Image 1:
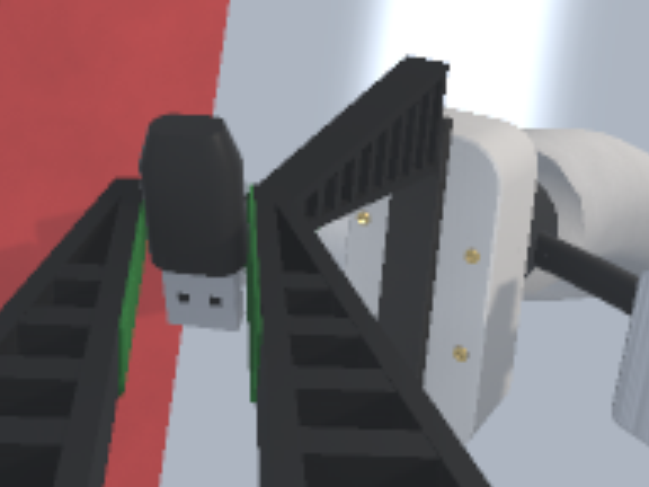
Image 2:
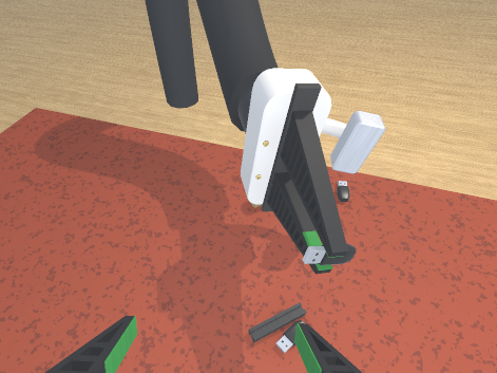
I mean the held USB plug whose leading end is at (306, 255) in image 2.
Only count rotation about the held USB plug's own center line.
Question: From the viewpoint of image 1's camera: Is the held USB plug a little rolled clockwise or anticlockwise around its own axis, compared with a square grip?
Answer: Clockwise
